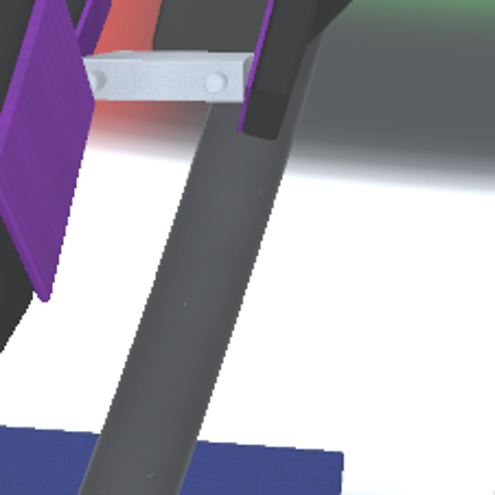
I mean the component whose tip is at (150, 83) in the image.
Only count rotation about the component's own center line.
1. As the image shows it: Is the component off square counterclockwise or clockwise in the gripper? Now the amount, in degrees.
13° counterclockwise

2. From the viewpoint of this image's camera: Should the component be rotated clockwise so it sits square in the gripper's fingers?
yes
